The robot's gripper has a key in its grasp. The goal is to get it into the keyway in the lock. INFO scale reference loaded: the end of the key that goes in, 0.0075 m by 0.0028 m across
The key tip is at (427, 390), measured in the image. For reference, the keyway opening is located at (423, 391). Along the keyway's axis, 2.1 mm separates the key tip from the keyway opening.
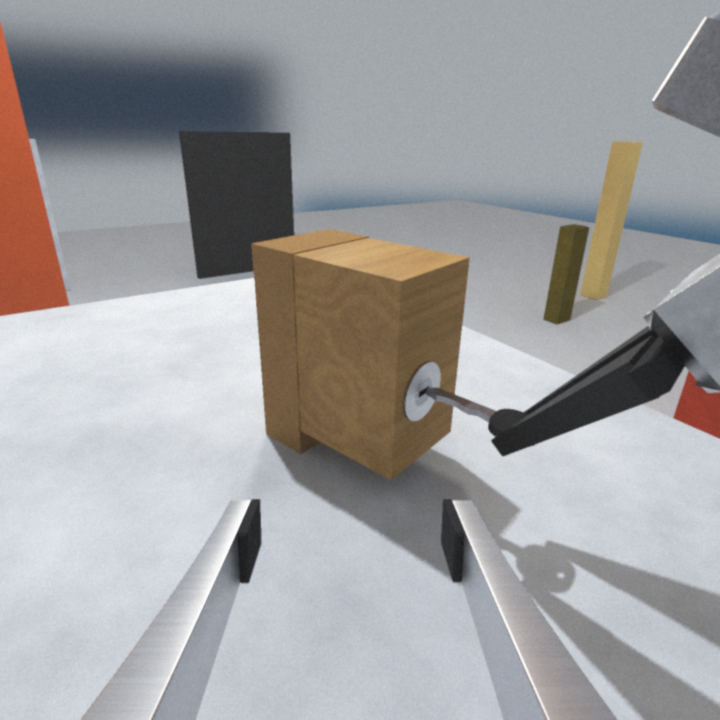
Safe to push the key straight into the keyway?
Not yet. Tilt the key's rear end 2° toward the viewer, pivoting on its leading end. Twist it 2° anticlockwise, as seen from its rear end. Move the key 1.0 mm toward the bottom of the picture and 1.0 mm away from the viewer. Then push it straight in.
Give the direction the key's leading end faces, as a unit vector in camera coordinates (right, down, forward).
[-0.78, -0.30, 0.54]
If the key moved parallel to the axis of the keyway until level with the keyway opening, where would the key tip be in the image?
(423, 389)
